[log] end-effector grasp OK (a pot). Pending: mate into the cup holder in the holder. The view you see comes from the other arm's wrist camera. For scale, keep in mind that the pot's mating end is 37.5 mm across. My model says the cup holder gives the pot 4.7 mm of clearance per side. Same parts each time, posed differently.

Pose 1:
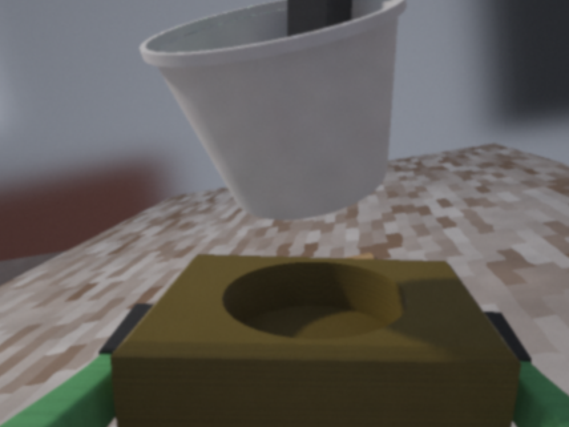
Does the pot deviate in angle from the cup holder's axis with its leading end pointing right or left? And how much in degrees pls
Right, 12.8 degrees
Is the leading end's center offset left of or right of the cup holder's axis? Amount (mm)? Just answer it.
Left, 2 mm
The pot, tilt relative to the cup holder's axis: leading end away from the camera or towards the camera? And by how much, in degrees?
Away, 17.2 degrees
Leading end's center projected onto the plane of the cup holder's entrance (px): (308, 290)
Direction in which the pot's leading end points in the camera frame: [0.16, 0.83, 0.53]

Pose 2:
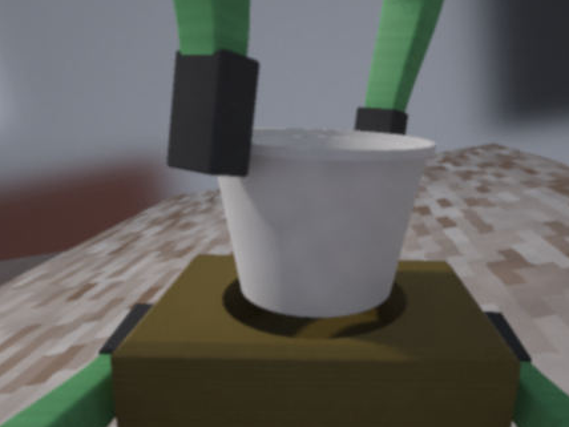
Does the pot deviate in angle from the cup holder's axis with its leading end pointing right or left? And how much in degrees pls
Left, 0.1 degrees
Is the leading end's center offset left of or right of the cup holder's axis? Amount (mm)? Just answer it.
0 mm
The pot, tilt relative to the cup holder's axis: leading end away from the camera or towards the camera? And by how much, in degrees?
Towards, 0.1 degrees
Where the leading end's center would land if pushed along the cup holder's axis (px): (316, 294)
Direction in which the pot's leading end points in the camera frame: [-0.05, 0.97, 0.25]

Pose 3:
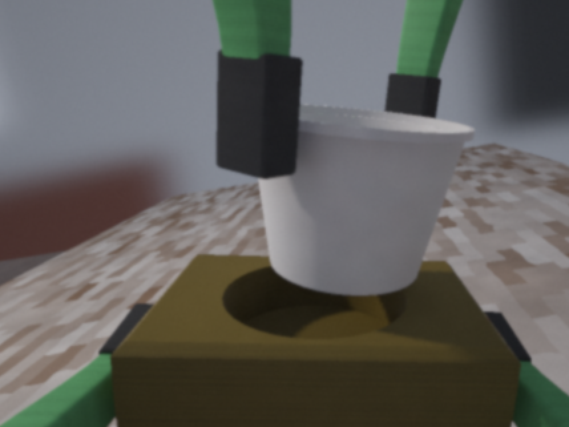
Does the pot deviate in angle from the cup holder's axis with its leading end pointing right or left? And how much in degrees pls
Left, 2.9 degrees
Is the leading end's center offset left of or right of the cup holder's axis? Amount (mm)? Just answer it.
Right, 7 mm
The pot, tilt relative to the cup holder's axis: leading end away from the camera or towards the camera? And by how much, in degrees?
Away, 2.2 degrees
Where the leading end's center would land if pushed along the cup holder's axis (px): (343, 291)
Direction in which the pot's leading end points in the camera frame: [-0.10, 0.95, 0.29]

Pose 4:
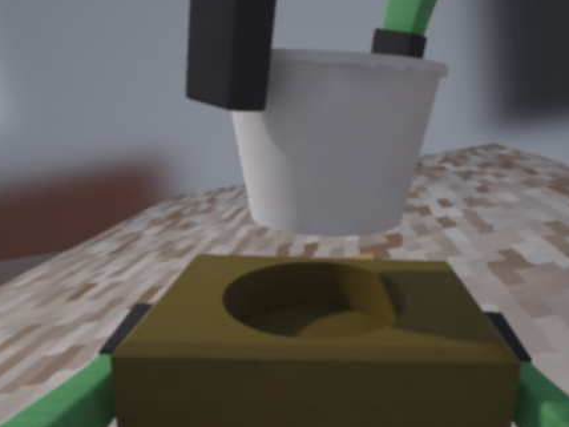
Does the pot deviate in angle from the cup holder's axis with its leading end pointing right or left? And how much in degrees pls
Left, 0.2 degrees
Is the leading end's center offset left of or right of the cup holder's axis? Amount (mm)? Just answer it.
Right, 2 mm
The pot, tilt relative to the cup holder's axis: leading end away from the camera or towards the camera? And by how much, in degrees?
Towards, 0.3 degrees
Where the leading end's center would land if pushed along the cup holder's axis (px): (324, 288)
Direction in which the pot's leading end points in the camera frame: [-0.05, 0.97, 0.25]

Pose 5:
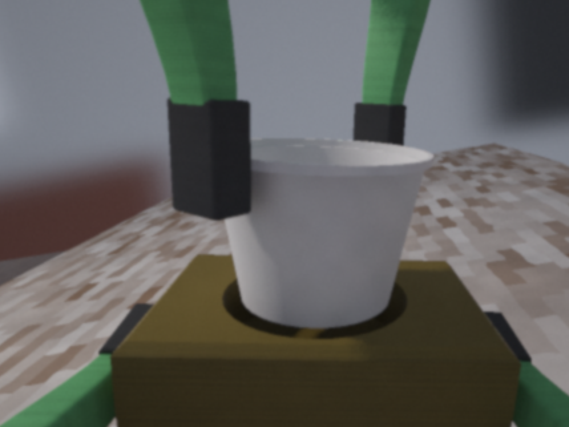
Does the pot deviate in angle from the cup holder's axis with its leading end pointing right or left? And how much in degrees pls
0.0 degrees
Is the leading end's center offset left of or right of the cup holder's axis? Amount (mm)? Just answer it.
0 mm
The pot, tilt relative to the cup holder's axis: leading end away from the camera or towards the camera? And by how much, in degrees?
0.0 degrees
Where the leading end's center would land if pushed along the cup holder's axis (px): (316, 293)
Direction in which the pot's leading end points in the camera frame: [-0.05, 0.97, 0.26]

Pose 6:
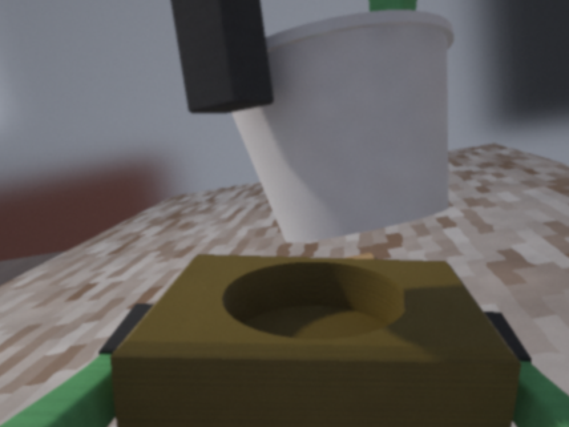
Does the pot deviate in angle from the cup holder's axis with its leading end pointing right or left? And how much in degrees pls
Right, 14.3 degrees
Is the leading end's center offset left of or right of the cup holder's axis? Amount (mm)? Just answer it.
Right, 11 mm
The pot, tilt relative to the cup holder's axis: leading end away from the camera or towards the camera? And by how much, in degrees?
Towards, 11.1 degrees
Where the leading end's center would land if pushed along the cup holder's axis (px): (361, 309)
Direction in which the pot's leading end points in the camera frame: [0.21, 0.98, 0.07]

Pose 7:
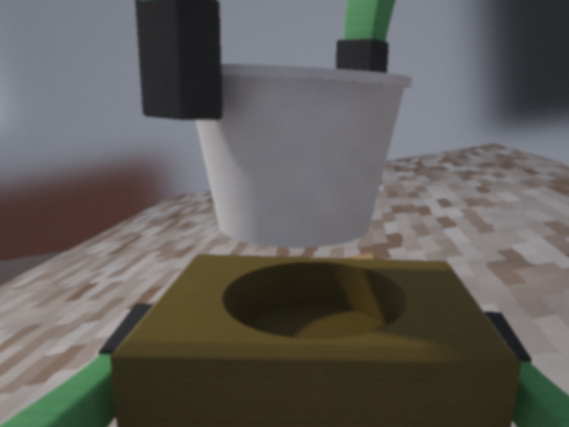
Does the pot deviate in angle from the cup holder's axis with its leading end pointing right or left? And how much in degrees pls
0.0 degrees
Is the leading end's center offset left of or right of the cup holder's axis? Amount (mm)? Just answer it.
Left, 6 mm
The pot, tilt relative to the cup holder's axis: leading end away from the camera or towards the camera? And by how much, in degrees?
0.0 degrees
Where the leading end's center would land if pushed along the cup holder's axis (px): (294, 287)
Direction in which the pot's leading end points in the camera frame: [-0.05, 0.97, 0.26]
